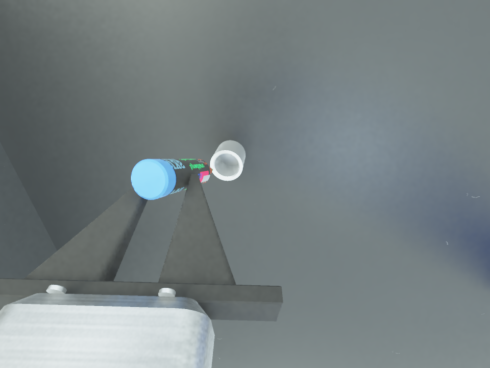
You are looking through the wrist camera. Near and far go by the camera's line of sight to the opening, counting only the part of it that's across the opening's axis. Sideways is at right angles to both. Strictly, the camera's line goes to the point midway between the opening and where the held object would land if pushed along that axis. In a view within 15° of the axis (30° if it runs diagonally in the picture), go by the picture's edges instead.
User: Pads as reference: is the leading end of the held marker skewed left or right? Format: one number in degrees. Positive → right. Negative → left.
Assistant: 10
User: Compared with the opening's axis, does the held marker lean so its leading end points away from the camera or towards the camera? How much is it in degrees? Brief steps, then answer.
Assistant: Leading end at (212, 169)
50 mm back along its center line: (187, 173)
If it were straight, that would be at (195, 200)
The difference has a component of 18.5 px towards the camera
At about 1.31 px/mm, that's 18.5 / 1.31 = 14.1 mm
Its tail end leans asin(14.1 / 50) = 16° that way, so its leading end points away from the camera
Answer: 16 deg away
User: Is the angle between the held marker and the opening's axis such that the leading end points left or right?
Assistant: right
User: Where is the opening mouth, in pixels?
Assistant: (226, 165)
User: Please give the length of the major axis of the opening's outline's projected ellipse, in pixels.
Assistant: 25
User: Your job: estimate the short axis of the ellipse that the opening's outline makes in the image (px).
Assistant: 22
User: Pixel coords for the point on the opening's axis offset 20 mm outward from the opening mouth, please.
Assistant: (222, 175)
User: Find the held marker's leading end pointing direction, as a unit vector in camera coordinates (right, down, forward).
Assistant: [0.17, -0.11, 0.98]
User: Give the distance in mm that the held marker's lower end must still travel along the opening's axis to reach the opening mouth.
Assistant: 10.3 mm
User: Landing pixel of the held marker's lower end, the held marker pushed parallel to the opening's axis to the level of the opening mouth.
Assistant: (214, 164)
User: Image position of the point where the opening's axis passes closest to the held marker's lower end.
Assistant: (224, 170)
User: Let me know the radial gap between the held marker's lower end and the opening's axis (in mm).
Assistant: 10.4
